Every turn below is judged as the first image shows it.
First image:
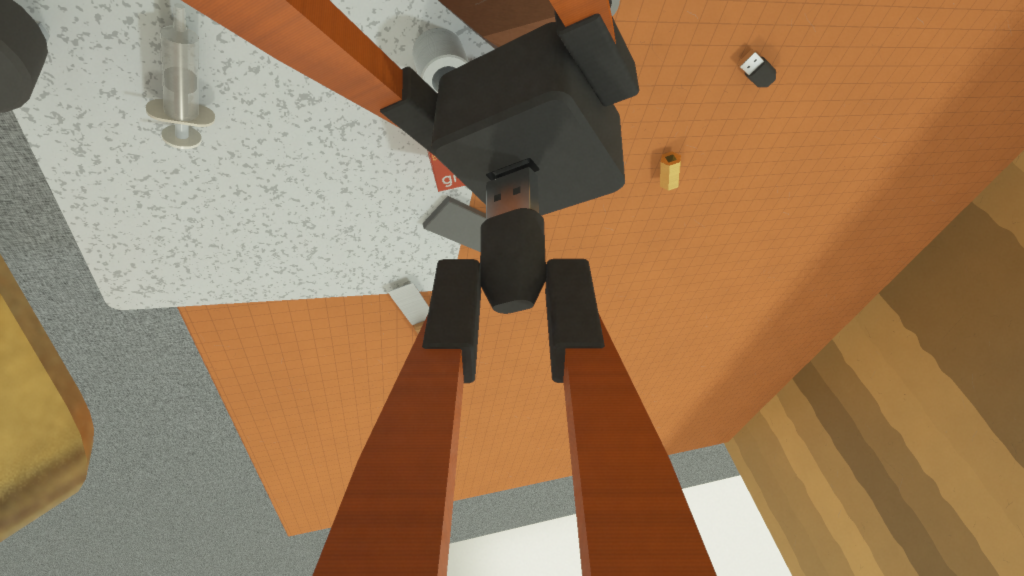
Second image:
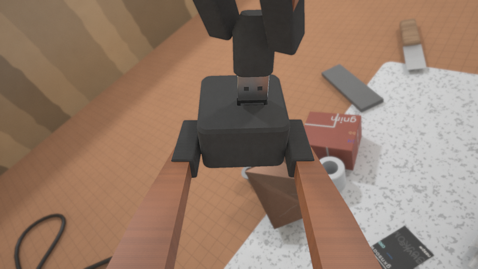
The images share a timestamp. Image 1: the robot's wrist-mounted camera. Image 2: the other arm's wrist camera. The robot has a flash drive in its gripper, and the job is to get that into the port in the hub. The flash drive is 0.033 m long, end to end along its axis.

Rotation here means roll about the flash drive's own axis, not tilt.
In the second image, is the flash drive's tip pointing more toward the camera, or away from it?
away

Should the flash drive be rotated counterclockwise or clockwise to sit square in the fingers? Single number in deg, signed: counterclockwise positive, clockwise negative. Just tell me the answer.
-31

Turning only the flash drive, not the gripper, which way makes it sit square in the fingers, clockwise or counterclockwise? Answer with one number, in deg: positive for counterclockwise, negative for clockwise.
-31

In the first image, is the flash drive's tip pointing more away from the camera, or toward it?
away
